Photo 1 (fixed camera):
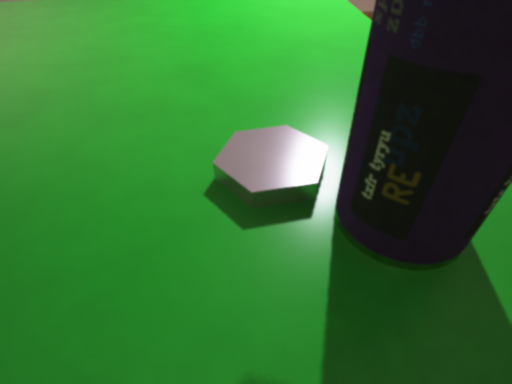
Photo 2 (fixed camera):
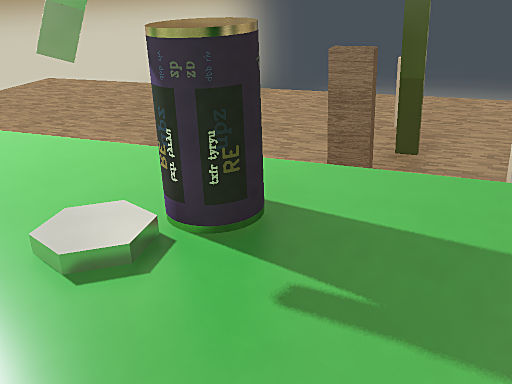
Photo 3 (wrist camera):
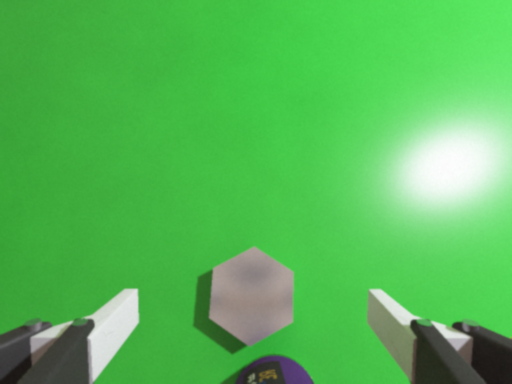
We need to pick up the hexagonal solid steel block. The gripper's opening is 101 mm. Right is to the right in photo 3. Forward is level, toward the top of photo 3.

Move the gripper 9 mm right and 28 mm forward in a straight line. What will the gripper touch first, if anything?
Nothing
